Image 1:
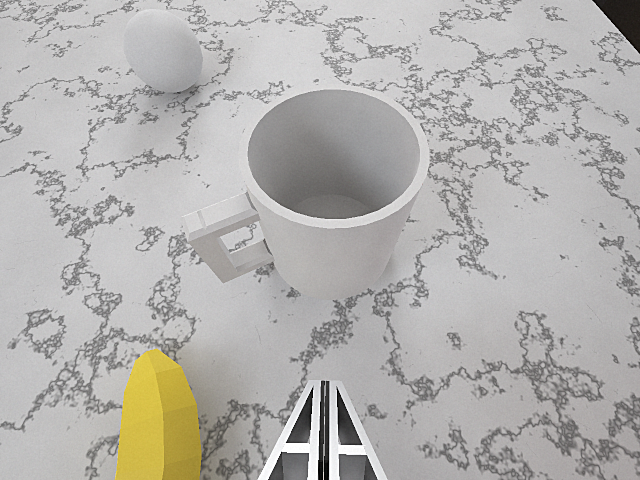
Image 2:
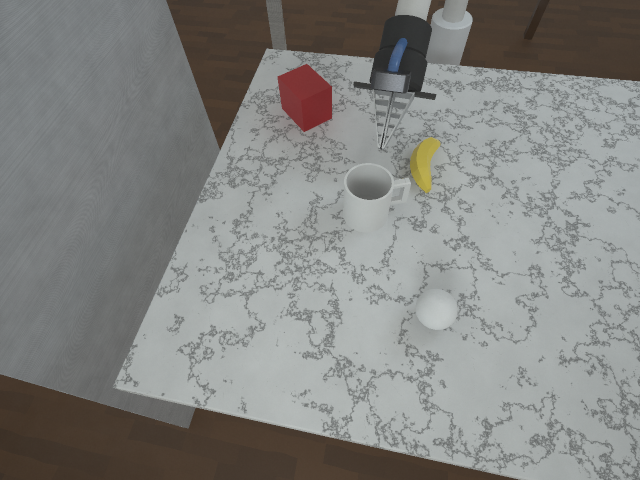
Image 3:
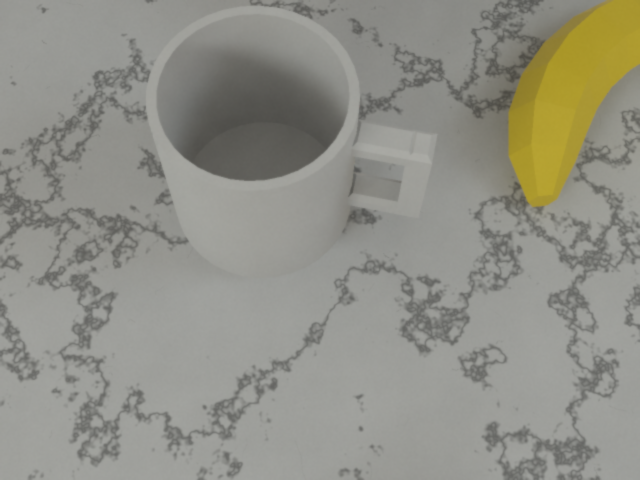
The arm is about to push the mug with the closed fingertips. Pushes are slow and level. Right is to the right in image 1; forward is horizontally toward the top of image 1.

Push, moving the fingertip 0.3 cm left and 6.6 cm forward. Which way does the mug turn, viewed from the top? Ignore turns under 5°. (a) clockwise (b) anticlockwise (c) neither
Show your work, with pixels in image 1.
The push goes from [324, 400] to [317, 214].
In image 1, it goes mostly up.
The center of mass is at [320, 216]. Projected to the push's height, it's at [319, 181].
The push's line passes through the center of mass.
Pushing up, through the center of mass, slides it with almost no turn.
Answer: c

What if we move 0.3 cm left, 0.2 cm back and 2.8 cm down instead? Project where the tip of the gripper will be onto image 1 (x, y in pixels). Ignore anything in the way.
[317, 406]

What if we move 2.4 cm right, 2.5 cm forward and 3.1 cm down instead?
[381, 335]

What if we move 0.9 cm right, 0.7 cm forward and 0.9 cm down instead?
[349, 376]

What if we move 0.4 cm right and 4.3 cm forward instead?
[336, 267]
